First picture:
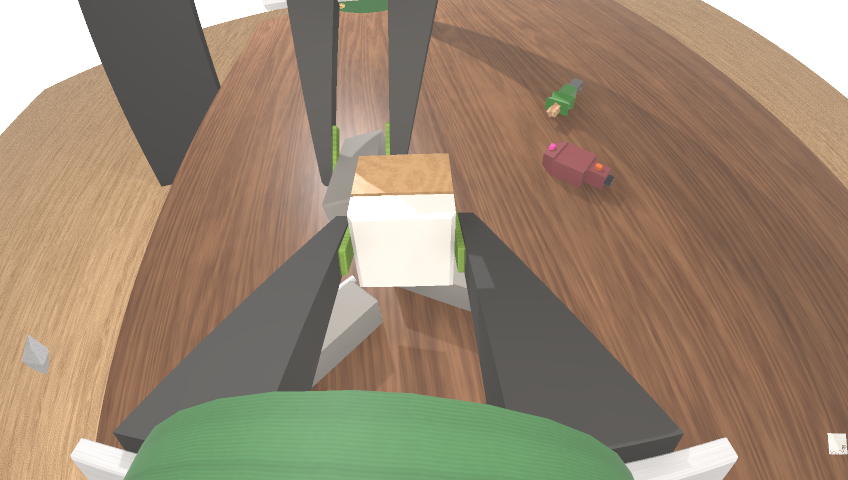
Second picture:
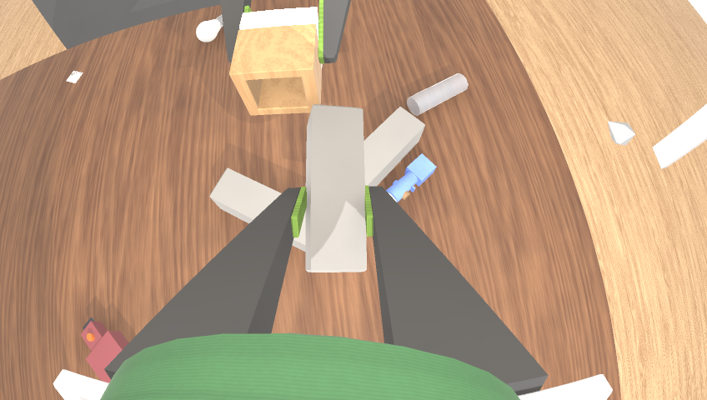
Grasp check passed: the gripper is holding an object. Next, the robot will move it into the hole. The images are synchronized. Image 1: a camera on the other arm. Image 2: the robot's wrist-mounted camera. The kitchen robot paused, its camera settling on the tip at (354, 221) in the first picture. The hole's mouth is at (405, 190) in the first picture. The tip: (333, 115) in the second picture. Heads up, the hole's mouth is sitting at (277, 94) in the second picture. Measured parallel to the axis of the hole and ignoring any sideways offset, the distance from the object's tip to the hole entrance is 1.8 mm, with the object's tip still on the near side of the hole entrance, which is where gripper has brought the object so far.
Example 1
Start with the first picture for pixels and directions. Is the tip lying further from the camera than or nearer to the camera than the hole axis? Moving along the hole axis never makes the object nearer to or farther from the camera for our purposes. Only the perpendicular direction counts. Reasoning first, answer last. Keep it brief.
The first picture: tip at (354, 221), hole at (405, 190)
The second picture: tip at (333, 115), hole at (277, 94)
Let g be the gap along the axis, d the offset away from the first picture's camera, and s the offset to the right in the first picture
s ≈ -21.4 mm
In the first picture it looks -15.1 mm out along the axis: 0.58 g - 0.81 d - 0.08 s = -15.1
In the second picture it looks 7.9 mm out along the axis: 0.84 g + 0.5 d + 0.22 s = 7.9
Solving: g = 1.9 mm, d = 22.1 mm
Final answer: Further

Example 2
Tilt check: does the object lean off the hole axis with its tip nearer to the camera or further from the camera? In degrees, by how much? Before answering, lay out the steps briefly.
Tip at (354, 221)
50 mm back along its center line: (364, 170)
If it were straight, that would be at (364, 164)
The difference has a component of 5.8 px further from the camera
At about 1.48 px/mm, that's 5.8 / 1.48 = 3.9 mm
Its back end leans asin(3.9 / 50) = 4° that way, so its tip points nearer to the camera
Final answer: Nearer, 4°

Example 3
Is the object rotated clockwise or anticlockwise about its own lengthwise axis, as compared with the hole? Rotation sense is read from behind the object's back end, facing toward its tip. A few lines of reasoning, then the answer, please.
Across its tip, its midline runs from (333, 226) to (376, 216)
Matched to the hole, that would run from (331, 222) to (377, 220)
So it's rolled about 13° clockwise
Final answer: Clockwise

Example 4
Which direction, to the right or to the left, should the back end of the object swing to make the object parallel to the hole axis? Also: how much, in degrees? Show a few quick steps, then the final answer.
Tip at (354, 221)
50 mm back along its center line: (364, 170)
If it were straight, that would be at (364, 164)
The difference has a component of 1.0 px to the right
At about 1.76 px/mm, that's 1.0 / 1.76 = 0.6 mm
Its back end leans asin(0.6 / 50) = 1° that way, so its tip points to the left
Final answer: Left, 1°

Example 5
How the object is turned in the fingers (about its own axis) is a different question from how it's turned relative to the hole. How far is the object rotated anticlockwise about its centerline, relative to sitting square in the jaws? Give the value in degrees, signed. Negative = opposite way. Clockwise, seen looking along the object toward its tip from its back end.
-13
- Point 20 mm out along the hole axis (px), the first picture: (406, 165)
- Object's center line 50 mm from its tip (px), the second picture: (333, 214)
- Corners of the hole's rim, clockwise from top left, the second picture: (245, 81), (301, 77), (307, 107), (258, 109)
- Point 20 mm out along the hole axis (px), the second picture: (274, 132)
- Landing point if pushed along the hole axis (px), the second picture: (333, 112)
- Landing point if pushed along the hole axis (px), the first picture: (353, 223)

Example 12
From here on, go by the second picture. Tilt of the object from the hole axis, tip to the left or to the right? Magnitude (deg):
Left, 1°

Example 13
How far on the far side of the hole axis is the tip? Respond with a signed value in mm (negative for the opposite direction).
14.4

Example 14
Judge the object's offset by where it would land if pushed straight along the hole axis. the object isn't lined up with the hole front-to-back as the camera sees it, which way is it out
back, away from the camera
